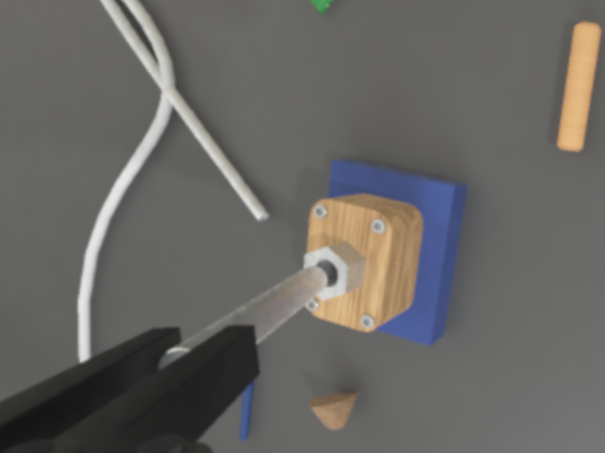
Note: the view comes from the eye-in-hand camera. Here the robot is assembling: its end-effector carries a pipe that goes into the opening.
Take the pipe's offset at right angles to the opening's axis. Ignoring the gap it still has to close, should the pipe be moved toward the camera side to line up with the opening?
No
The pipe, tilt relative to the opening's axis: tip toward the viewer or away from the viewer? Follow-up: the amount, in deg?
Away, 18.8 degrees
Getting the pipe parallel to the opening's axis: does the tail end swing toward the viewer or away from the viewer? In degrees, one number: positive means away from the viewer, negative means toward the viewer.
18.8
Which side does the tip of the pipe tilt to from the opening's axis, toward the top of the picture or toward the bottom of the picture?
Up
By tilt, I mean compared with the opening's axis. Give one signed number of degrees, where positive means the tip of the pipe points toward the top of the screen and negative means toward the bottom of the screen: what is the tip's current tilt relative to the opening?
5.7
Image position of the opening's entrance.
(325, 273)
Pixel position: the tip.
(313, 279)
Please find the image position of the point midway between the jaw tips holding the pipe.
(206, 351)
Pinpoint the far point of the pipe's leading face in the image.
(300, 284)
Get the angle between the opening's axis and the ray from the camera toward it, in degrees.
38.1 degrees
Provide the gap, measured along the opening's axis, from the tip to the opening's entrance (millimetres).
10 mm
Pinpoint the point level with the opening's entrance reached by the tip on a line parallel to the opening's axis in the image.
(329, 273)
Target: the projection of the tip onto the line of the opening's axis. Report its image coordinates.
(309, 279)
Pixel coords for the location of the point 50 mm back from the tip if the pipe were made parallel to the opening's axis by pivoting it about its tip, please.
(200, 320)
